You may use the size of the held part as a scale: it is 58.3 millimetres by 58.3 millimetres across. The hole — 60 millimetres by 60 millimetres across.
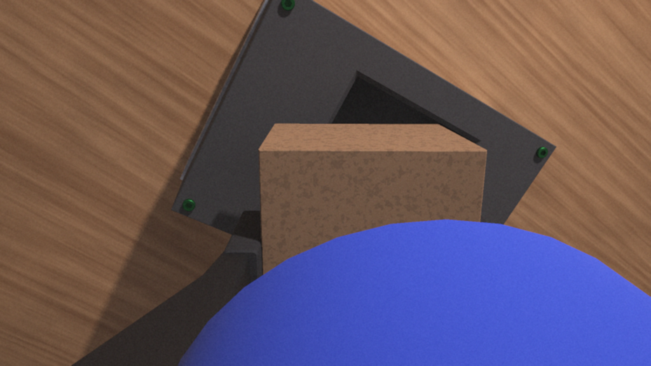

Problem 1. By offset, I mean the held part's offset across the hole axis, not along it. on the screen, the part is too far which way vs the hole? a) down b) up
a

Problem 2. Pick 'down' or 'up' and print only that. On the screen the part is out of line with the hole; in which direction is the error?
down

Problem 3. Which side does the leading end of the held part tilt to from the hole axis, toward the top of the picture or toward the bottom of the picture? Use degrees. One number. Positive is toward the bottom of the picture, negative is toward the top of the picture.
5

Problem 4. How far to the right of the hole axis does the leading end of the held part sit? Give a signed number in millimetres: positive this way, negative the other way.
-18

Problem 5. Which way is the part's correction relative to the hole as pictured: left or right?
Right

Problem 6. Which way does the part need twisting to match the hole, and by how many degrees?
Clockwise, 28°

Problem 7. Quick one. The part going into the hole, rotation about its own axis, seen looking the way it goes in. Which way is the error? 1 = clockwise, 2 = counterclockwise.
2
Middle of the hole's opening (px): (382, 173)
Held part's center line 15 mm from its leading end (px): (358, 215)
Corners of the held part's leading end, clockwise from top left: (275, 123), (438, 124), (428, 273), (278, 273)
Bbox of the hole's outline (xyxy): [288, 77, 475, 255]
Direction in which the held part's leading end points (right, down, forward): [-0.02, -0.26, 0.97]
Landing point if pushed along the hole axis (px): (341, 179)
